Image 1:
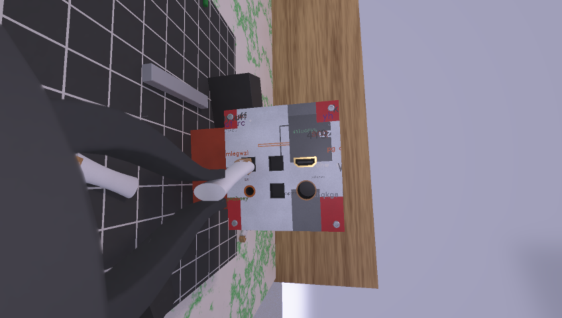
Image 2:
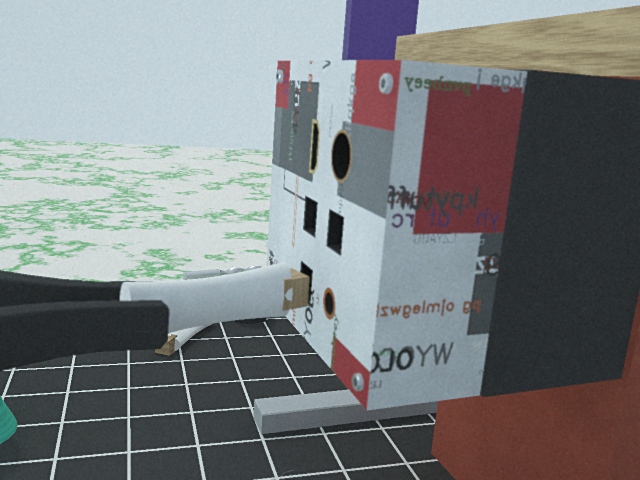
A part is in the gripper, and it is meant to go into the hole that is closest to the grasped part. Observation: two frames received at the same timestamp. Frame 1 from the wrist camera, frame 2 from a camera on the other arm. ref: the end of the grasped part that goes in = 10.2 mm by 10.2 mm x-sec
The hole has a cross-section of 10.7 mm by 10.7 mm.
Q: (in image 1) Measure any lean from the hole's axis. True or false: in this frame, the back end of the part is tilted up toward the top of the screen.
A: False

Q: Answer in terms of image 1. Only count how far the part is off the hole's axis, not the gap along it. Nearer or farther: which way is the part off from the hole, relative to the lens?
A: Farther

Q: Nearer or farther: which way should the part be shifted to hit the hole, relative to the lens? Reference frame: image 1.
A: Nearer

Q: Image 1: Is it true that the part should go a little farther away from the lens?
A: No
